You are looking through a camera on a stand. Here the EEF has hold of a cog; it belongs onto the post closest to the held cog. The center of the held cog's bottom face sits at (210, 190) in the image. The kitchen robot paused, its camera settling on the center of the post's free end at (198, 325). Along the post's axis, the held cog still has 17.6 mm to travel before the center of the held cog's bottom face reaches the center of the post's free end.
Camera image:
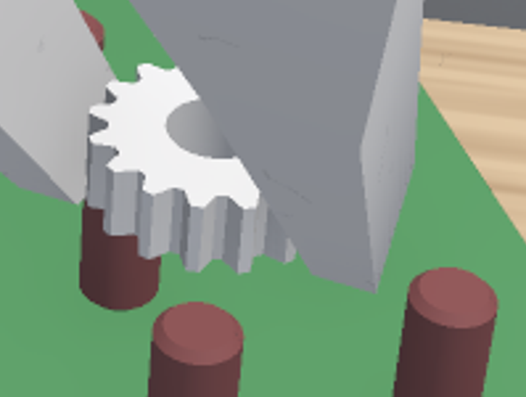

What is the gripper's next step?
It's lined up and straight, so guide it straight on.
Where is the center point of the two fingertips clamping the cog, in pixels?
(215, 181)
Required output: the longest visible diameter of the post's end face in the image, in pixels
72 px
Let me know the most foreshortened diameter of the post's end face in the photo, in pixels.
48 px
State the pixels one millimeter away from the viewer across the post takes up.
6.5
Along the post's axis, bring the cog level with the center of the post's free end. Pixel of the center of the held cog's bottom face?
(198, 325)
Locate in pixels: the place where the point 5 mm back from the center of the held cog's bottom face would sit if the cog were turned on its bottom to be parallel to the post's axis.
(214, 150)
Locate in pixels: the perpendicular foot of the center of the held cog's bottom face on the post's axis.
(210, 191)
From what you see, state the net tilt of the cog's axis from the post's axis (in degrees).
0°
